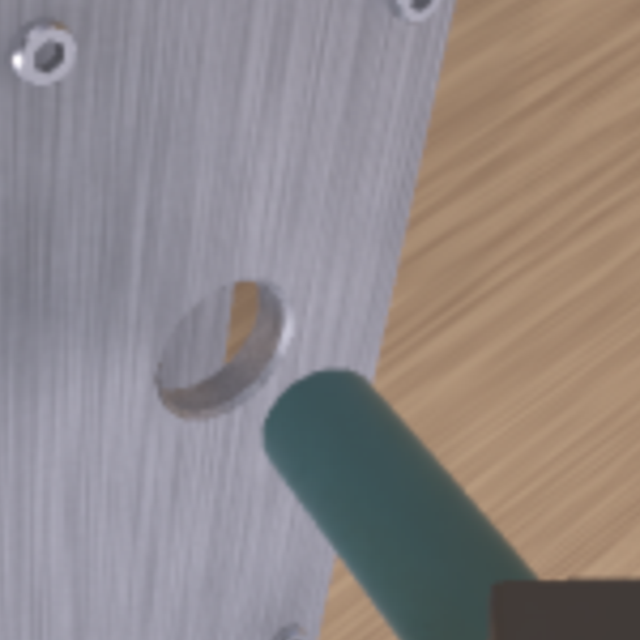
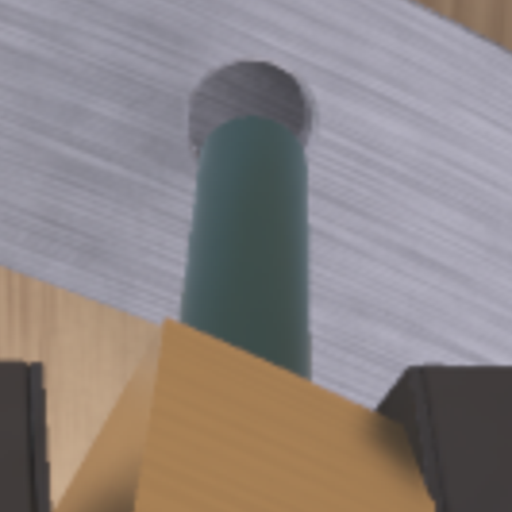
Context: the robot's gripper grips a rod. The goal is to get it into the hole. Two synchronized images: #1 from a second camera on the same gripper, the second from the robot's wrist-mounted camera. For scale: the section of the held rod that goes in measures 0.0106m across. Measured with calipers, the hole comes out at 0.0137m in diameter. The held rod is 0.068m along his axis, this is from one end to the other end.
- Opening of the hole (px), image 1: (226, 351)
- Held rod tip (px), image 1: (321, 423)
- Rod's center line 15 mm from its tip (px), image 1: (404, 527)
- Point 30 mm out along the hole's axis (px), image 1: (449, 548)
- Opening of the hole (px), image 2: (252, 123)
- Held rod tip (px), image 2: (252, 165)
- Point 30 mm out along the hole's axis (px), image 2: (313, 212)
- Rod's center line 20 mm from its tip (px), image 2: (247, 273)
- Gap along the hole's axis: 15 mm
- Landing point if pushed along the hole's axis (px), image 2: (228, 126)
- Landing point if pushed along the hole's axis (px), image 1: (217, 334)
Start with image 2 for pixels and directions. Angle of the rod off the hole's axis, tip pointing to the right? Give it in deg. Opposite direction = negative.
10
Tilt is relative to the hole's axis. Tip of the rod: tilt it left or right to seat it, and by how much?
Left by 10°
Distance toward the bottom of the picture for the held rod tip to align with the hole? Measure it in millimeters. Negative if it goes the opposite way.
0
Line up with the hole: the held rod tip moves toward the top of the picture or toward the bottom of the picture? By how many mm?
0 mm
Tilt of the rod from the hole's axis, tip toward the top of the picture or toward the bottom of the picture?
Up
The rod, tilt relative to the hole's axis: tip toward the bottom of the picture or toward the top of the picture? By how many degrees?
12° up
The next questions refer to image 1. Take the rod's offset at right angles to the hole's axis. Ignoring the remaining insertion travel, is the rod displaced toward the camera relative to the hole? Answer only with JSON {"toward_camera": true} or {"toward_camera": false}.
{"toward_camera": true}
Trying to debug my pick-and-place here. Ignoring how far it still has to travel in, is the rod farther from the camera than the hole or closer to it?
Closer
